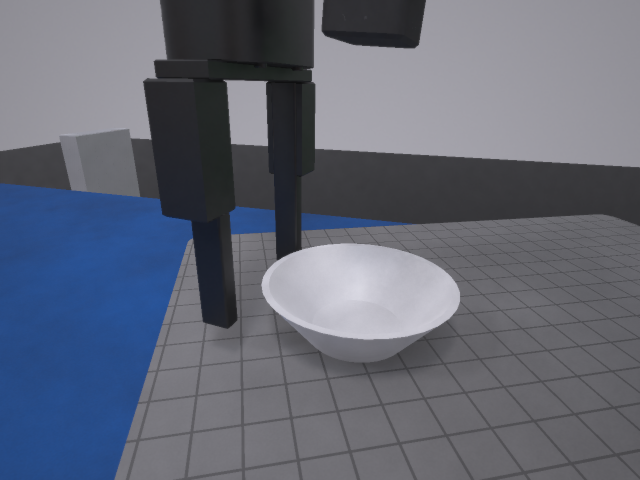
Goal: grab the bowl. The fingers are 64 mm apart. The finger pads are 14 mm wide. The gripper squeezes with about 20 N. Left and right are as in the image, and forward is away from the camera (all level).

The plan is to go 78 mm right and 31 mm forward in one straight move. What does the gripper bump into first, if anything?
The bowl
